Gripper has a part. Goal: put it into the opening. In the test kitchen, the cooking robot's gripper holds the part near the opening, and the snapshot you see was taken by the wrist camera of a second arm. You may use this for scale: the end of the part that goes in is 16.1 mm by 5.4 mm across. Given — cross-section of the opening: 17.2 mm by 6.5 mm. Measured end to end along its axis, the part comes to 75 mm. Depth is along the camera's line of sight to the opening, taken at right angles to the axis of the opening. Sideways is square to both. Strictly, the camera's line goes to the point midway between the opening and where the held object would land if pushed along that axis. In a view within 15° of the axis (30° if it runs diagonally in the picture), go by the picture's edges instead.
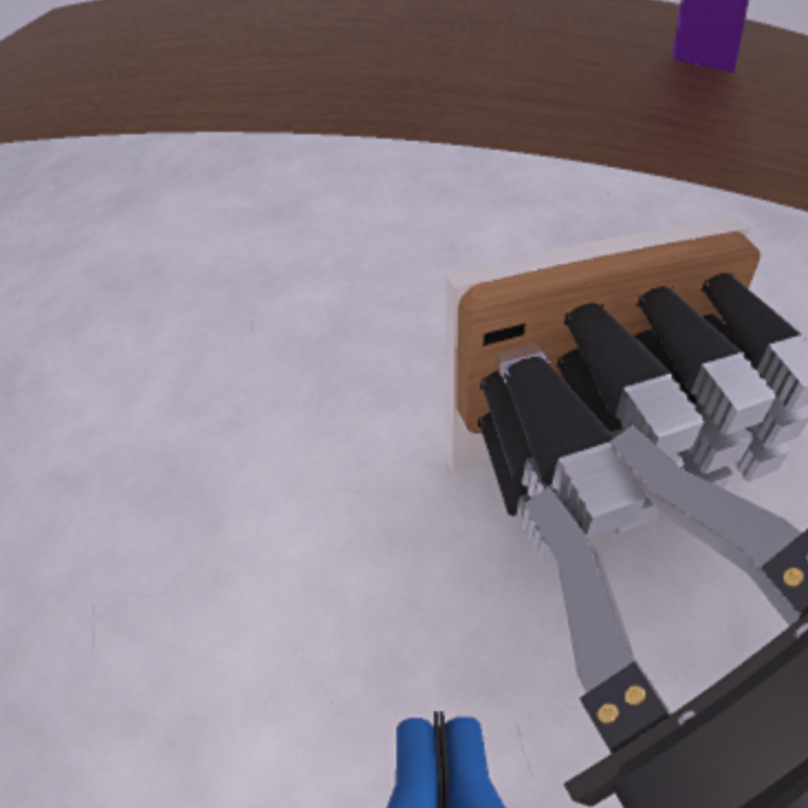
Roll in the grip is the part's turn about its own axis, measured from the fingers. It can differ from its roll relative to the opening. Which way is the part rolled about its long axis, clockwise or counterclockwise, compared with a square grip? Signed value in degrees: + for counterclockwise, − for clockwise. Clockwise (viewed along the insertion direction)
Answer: -24

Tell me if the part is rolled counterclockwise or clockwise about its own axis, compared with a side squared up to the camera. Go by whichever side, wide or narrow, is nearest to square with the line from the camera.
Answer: clockwise

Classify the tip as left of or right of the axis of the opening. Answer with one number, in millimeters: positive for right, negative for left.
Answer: 0

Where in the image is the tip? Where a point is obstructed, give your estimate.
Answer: (514, 352)

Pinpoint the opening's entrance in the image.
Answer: (504, 334)

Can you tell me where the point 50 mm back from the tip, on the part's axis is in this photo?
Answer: (578, 456)

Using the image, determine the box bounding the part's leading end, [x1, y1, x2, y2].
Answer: [495, 342, 534, 362]

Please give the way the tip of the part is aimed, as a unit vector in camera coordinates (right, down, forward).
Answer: [-0.32, -0.76, 0.56]

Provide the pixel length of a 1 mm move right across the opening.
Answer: 2.7

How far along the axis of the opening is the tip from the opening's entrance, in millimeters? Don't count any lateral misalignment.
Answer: 9 mm

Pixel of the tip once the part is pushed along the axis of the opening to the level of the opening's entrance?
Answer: (504, 335)
